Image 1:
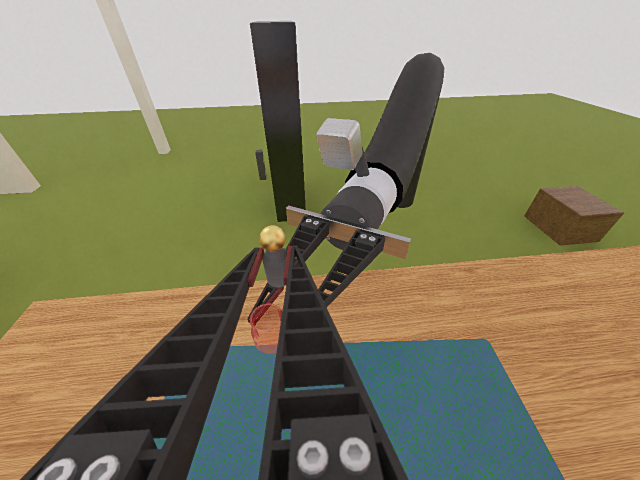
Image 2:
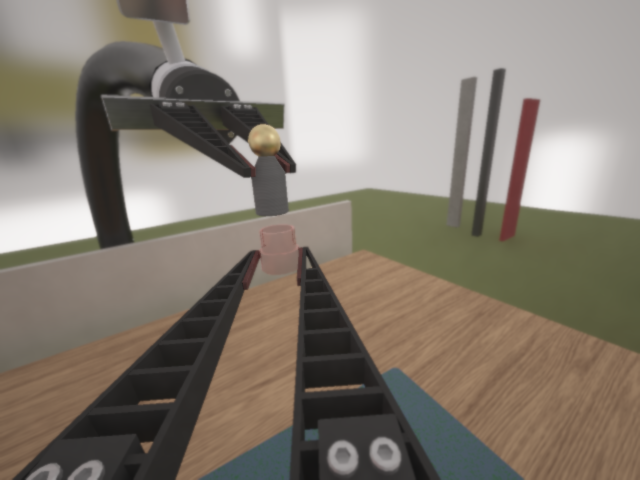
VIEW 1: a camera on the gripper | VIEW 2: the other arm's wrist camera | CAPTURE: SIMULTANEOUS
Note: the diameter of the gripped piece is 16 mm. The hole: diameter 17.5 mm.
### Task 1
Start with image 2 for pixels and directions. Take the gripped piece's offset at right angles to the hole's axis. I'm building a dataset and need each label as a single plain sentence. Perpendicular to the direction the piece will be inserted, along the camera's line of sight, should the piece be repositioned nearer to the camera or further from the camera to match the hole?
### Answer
It should be repositioned further from the camera.

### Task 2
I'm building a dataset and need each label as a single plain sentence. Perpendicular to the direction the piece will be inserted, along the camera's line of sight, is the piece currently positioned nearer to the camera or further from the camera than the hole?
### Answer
It is positioned nearer to the camera.

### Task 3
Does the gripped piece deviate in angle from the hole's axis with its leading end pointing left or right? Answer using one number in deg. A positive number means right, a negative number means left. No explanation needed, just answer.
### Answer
0

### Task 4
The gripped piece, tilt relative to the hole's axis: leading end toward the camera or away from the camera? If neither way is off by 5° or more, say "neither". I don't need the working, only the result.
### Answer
neither

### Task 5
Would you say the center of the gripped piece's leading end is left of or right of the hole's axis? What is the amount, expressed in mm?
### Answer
Left, 1 mm
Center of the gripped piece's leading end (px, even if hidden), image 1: (279, 277)
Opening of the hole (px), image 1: (266, 317)
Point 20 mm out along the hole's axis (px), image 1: (260, 297)
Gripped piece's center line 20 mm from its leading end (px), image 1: (275, 254)
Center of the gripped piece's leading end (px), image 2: (272, 212)
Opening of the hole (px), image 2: (277, 228)
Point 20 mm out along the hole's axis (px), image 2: (273, 193)
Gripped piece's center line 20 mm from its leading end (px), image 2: (267, 170)
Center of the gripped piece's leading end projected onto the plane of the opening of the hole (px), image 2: (275, 239)
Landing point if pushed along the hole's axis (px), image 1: (282, 291)

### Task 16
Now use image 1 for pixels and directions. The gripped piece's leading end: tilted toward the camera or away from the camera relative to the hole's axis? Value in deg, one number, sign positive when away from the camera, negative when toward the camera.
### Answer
-1
